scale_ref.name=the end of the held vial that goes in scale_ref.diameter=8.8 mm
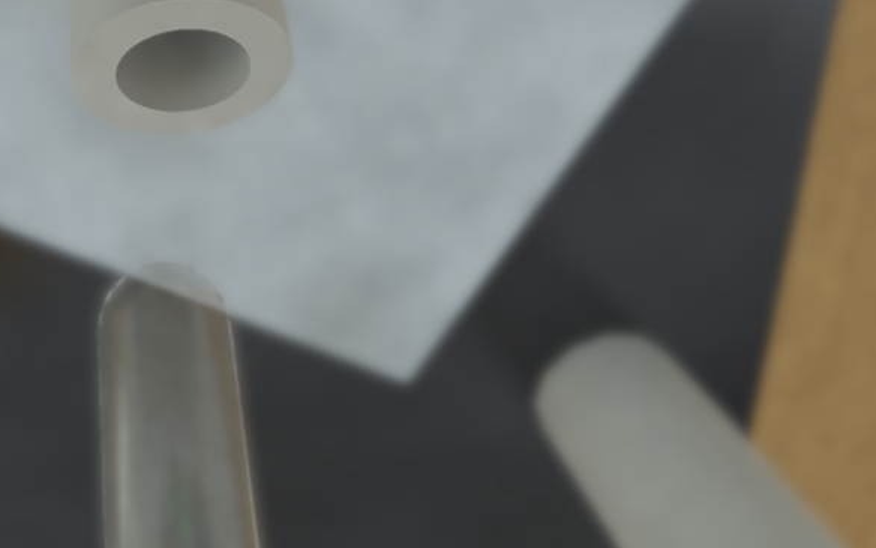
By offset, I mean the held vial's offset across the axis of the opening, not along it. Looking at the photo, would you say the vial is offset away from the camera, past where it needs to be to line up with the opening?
Yes
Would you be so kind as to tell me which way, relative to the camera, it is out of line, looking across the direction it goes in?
Away from the camera
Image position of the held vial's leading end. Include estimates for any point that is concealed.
(159, 267)
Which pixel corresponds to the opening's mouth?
(183, 73)
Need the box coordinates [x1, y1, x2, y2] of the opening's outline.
[115, 29, 250, 111]
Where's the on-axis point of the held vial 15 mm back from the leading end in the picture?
(178, 508)
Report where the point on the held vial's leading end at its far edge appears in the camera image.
(161, 279)
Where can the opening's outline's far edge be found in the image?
(185, 111)
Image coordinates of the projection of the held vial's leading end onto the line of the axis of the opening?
(200, 225)
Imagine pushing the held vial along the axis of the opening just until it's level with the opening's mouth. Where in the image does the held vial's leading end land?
(147, 124)
